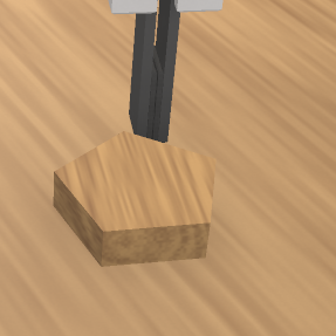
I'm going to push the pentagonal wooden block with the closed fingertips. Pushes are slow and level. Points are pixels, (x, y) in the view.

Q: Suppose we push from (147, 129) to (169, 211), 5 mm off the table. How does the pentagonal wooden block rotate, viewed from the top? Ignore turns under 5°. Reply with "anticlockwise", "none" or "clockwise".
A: clockwise
